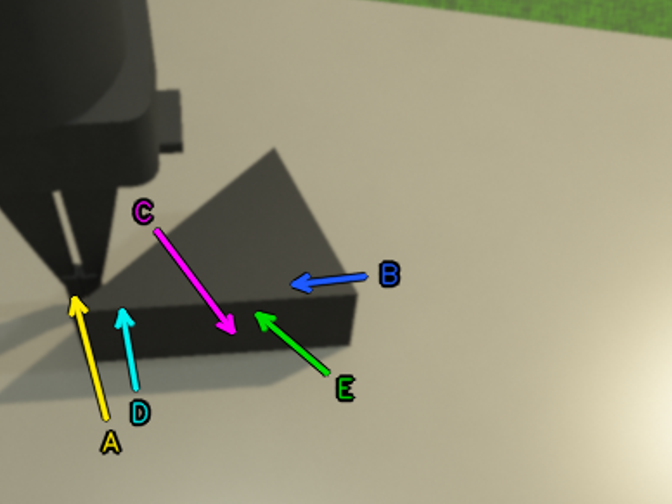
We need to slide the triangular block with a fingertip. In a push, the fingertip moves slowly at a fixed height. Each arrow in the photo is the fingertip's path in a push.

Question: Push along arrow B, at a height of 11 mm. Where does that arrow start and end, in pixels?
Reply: From (364, 276) to (294, 284)

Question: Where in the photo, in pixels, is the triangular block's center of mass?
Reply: (237, 276)

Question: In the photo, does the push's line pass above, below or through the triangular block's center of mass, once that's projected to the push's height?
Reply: Through it

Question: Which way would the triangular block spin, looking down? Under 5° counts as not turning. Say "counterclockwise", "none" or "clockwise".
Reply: none
